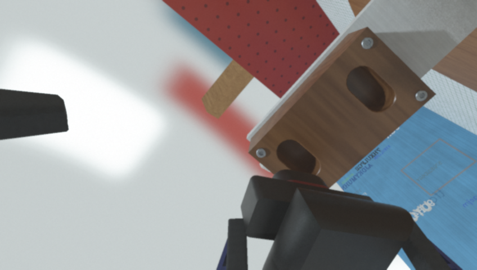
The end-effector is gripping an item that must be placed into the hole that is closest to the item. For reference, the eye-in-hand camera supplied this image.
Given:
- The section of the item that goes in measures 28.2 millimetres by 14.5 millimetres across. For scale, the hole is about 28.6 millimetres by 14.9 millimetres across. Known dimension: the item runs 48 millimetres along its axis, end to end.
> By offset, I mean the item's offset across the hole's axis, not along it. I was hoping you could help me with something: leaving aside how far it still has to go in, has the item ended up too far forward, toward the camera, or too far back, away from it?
back

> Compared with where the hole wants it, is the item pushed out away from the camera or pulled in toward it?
Pushed out

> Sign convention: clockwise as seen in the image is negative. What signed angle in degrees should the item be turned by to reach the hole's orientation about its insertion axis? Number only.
-25

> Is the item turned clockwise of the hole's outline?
No.

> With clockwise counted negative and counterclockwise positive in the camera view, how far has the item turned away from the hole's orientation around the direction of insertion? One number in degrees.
+25°

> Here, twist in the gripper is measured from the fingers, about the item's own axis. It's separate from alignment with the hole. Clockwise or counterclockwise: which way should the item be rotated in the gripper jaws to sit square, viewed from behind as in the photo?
Counterclockwise

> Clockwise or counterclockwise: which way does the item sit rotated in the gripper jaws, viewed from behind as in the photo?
Clockwise

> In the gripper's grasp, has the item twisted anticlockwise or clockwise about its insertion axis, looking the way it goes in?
Clockwise

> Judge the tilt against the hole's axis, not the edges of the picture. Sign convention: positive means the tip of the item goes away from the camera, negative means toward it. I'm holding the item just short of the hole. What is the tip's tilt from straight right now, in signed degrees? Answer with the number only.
-11

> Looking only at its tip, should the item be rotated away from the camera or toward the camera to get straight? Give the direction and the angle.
Away from the camera, 11°

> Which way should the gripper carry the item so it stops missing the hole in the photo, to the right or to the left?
It should carry it to the right.

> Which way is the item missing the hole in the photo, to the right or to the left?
It's missing it to the left.

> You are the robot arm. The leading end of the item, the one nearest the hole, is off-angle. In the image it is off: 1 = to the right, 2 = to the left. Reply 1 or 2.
2
